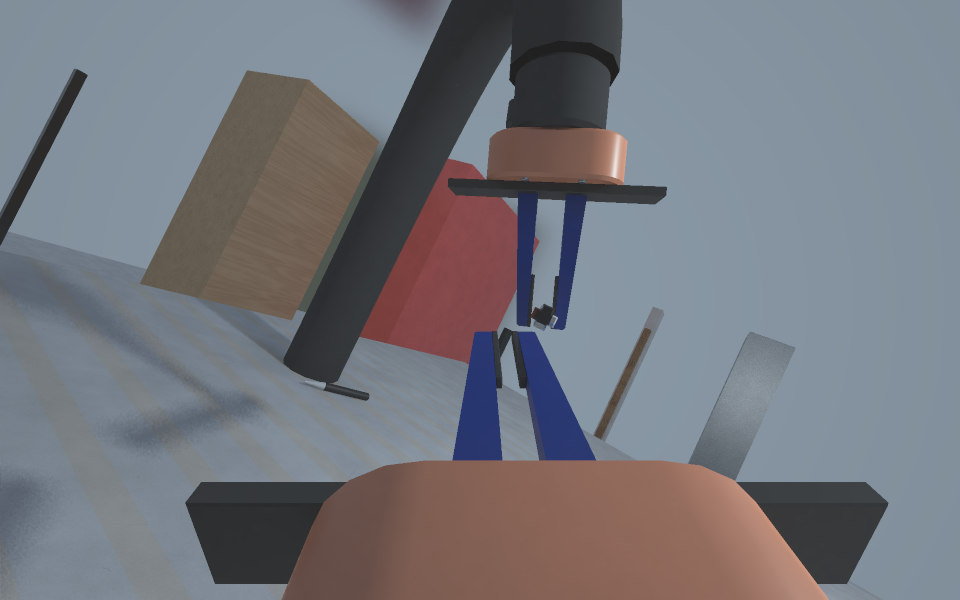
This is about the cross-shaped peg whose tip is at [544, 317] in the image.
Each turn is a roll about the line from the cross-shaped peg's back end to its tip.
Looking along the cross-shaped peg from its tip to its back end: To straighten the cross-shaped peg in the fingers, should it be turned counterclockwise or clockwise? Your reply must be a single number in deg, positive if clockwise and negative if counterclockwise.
-20

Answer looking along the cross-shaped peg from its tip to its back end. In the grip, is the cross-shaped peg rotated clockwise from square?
Yes

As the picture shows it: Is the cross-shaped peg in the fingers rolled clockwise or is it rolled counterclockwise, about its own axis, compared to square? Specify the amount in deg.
Clockwise, 20°

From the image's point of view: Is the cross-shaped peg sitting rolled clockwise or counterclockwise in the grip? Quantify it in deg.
Clockwise, 20°

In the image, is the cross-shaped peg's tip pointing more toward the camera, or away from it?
Toward
